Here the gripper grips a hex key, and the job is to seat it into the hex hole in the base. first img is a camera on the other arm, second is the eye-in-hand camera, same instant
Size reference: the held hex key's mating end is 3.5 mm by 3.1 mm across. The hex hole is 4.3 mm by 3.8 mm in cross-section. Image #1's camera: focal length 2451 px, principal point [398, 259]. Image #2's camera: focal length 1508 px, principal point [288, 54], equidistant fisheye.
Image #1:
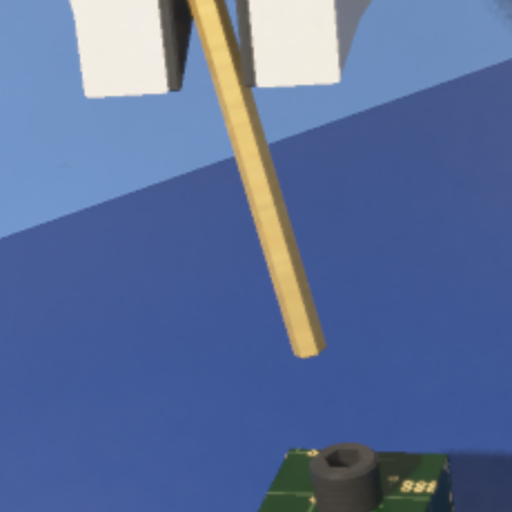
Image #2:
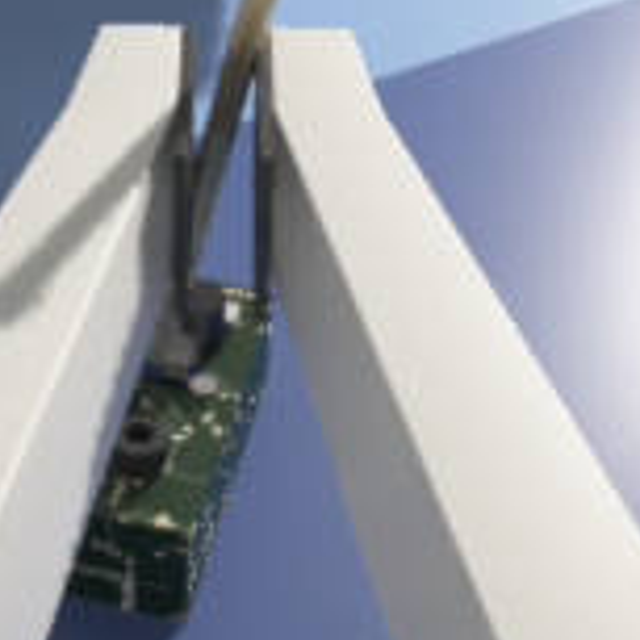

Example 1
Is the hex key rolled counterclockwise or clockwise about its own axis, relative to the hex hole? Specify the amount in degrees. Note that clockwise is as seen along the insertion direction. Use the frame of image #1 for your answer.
Unclear from this view: somewhere between 1° counterclockwise and 32° counterclockwise. I'd look again from closer, or from another side.
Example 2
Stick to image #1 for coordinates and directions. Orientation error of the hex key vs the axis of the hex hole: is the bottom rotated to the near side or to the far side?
near side
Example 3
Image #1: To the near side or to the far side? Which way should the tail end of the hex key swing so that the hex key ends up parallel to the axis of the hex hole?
near side
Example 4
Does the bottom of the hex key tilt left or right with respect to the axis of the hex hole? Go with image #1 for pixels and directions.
right
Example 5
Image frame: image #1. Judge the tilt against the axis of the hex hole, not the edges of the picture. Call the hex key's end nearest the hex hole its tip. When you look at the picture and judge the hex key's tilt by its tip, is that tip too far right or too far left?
The tip is too far right.
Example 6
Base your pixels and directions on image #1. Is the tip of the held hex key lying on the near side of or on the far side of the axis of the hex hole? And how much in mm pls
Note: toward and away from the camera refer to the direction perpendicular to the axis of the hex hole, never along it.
0.3 mm to the near side
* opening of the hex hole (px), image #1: [343, 458]
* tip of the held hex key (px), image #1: [311, 352]
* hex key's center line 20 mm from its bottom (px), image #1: [258, 174]
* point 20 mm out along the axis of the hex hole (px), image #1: [322, 291]
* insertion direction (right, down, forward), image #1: [0.10, 0.89, 0.44]
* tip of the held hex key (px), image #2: [156, 355]
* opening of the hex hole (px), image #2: [139, 433]
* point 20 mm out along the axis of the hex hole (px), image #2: [141, 316]
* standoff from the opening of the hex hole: 13.3 mm
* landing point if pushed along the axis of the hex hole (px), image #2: [154, 431]
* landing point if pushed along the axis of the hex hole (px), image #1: [325, 462]
